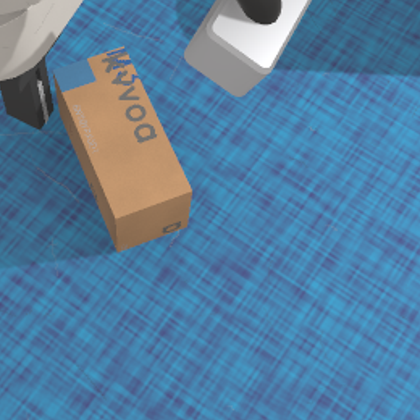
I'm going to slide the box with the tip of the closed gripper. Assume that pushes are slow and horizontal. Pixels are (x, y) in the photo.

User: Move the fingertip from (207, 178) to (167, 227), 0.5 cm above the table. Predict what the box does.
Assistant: It slides, and turns clockwise by about 25° (seen from above).

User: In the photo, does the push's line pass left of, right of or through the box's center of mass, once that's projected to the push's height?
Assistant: Right of it

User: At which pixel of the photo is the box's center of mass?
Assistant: (120, 149)
